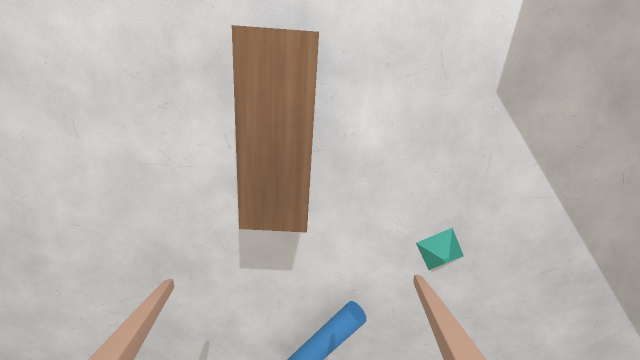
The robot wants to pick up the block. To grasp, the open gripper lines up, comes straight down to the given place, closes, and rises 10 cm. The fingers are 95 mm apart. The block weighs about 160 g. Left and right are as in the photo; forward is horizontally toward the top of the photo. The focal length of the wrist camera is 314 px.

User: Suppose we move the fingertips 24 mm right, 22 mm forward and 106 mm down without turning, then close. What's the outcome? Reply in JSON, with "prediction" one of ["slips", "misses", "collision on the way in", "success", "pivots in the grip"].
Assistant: {"prediction": "collision on the way in"}
